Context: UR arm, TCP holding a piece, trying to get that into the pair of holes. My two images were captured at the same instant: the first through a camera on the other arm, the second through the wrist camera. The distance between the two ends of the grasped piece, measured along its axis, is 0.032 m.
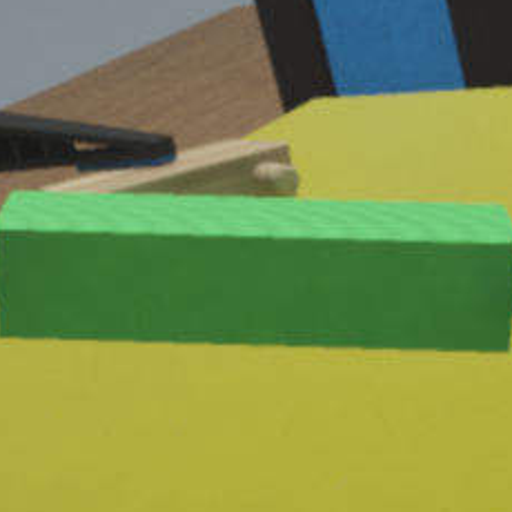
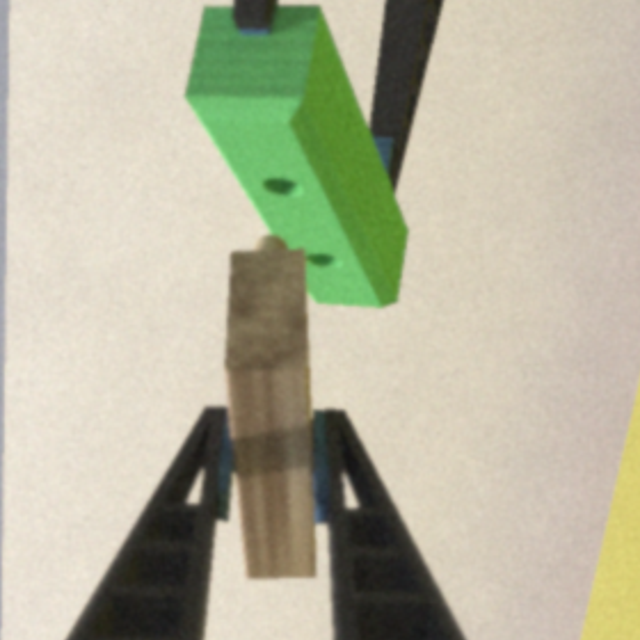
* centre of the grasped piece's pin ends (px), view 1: (218, 199)
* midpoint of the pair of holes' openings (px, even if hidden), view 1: (252, 244)
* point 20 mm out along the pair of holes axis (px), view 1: (254, 194)
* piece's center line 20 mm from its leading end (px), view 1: (167, 192)
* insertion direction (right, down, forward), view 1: [-0.03, 0.37, -0.93]
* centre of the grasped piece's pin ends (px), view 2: (275, 320)
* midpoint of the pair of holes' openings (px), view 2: (304, 226)
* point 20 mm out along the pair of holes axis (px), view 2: (282, 349)
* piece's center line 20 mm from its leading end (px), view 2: (274, 415)
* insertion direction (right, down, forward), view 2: [0.17, -0.94, 0.30]
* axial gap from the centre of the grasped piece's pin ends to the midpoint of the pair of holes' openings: 17.4 mm
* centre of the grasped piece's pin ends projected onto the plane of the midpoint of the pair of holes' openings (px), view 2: (295, 210)
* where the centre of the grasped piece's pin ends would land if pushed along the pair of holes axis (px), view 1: (214, 243)

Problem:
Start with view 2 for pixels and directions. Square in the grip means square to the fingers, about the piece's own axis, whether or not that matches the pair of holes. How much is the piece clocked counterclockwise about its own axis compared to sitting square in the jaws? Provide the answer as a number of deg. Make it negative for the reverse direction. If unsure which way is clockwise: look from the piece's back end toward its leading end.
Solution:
4

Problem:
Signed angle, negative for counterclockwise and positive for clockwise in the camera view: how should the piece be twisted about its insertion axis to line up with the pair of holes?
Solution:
-10°

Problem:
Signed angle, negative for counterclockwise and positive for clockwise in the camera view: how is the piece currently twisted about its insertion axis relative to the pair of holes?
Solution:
10°

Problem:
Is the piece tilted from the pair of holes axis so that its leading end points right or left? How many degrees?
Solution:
6° left

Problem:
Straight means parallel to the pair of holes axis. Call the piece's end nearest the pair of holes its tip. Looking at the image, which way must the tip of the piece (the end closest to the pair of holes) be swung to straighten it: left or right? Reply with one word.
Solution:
right

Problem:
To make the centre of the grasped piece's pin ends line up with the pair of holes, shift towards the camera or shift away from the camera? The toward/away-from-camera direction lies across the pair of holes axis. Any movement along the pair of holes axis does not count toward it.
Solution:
away

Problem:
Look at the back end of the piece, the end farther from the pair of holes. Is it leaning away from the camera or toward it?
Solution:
Toward it

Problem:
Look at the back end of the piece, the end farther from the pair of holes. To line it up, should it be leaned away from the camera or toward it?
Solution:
Away
